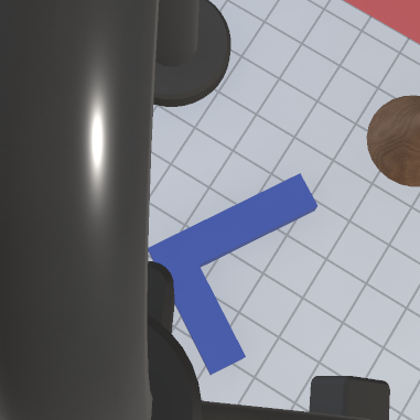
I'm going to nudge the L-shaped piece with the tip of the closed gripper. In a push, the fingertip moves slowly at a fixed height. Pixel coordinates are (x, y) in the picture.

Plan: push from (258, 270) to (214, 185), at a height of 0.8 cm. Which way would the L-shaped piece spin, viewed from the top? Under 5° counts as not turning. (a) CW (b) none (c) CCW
c
